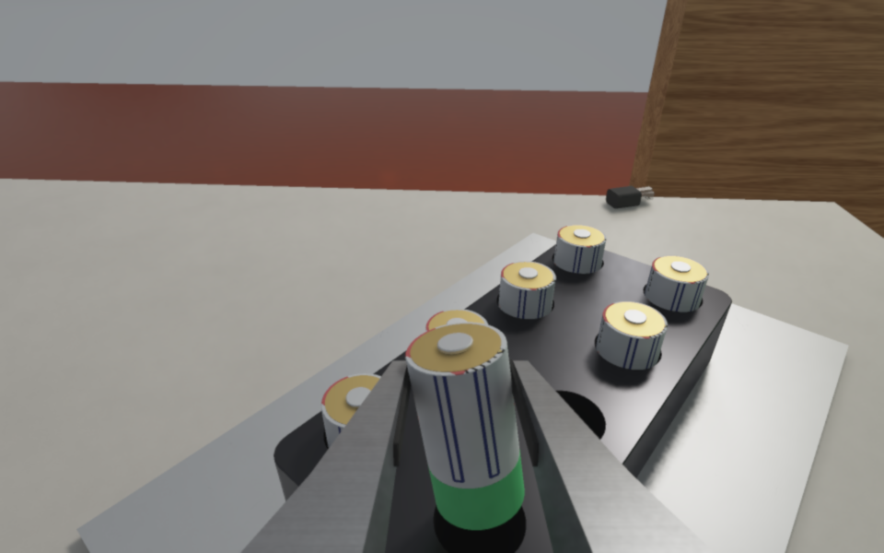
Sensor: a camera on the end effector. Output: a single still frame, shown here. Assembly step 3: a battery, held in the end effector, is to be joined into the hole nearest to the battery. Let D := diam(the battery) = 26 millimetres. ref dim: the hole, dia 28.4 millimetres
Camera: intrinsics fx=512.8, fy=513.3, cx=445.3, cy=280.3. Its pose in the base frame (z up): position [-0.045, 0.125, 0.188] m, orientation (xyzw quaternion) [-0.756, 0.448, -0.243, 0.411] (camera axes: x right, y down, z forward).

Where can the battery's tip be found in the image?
(479, 493)
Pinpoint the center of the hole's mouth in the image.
(479, 519)
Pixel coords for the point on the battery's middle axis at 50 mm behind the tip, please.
(455, 345)
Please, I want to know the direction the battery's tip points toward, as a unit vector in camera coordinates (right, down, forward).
[0.15, 0.91, 0.38]
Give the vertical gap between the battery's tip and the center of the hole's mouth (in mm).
12.5 mm
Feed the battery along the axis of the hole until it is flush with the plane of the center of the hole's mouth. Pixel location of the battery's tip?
(478, 518)
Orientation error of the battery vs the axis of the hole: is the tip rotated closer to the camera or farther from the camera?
Closer
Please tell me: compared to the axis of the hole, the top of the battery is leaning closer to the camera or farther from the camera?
Farther
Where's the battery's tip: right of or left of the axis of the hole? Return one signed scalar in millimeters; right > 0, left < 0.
-0.4
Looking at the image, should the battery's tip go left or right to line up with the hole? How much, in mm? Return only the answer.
Right, 0.4 mm
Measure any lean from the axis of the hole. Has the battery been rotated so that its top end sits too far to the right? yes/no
no
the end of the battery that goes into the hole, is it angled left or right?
right
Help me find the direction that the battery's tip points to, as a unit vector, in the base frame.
[-0.08, -0.21, -0.97]
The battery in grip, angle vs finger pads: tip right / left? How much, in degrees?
Right, 9°
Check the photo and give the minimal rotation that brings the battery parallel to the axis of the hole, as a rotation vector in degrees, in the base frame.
[12, -5, 0]
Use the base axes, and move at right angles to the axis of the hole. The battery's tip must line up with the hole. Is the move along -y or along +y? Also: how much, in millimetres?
-y, 0.4 mm
